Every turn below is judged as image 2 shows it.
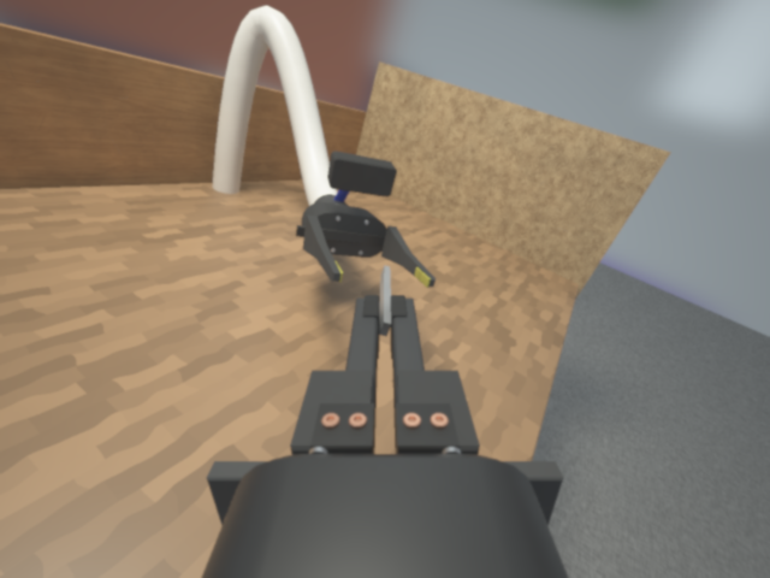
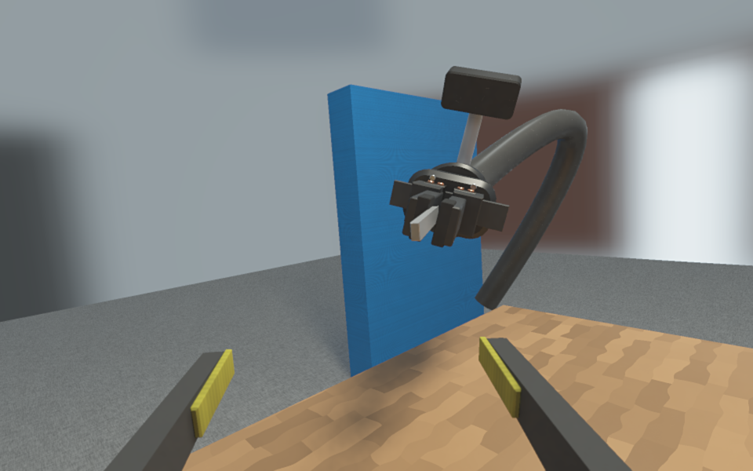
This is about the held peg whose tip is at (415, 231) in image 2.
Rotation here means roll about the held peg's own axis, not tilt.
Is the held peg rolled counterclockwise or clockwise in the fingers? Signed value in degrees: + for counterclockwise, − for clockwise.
17

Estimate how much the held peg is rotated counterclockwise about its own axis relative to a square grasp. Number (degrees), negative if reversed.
17
